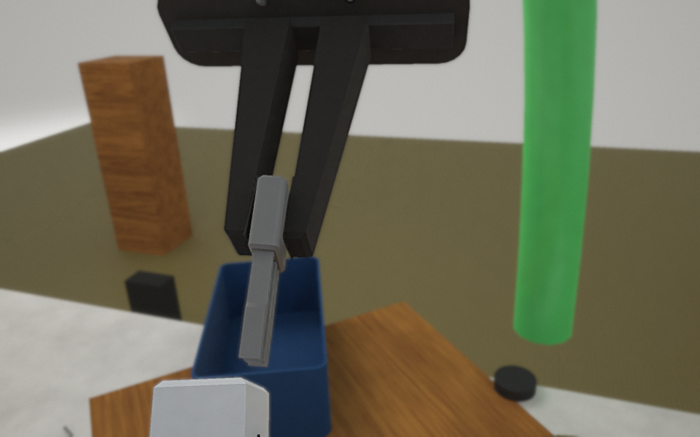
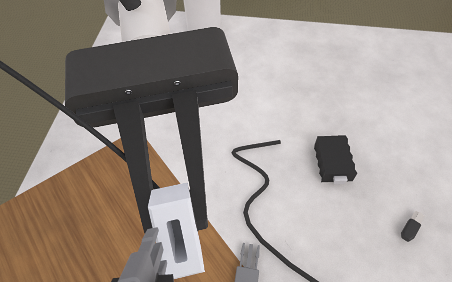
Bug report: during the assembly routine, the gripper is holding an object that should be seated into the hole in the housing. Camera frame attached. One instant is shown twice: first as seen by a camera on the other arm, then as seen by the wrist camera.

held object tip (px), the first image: (254, 362)
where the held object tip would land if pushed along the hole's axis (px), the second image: (157, 242)
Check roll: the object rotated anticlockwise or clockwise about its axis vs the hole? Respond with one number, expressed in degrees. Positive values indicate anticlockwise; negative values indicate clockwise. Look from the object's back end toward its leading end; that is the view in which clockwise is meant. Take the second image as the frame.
+2
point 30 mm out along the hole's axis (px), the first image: (223, 279)
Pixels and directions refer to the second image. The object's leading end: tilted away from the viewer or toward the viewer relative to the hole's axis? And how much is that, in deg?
toward, 2°
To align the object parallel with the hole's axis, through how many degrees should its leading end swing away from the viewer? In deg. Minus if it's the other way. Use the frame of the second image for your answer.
+2
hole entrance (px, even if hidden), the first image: (219, 384)
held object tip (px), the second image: (157, 246)
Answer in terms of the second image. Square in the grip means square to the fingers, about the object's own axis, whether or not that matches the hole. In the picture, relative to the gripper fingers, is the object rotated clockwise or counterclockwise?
It's rotated counterclockwise.
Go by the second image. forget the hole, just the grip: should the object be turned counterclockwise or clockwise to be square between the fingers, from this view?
clockwise
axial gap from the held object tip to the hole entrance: 5.4 mm
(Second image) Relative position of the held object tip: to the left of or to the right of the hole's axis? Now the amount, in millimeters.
left, 10.1 mm
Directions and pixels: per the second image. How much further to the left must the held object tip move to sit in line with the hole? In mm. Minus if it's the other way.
-10.1
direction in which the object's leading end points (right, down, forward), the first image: [-0.07, 0.93, -0.37]
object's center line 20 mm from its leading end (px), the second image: (150, 267)
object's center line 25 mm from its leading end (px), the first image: (265, 275)
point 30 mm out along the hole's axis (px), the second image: (177, 269)
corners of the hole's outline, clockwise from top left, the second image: (165, 221), (179, 218), (188, 260), (175, 263)
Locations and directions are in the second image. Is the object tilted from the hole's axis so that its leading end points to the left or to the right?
right
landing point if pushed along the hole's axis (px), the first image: (253, 382)
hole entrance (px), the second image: (177, 241)
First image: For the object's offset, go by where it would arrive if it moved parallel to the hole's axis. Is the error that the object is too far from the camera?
No
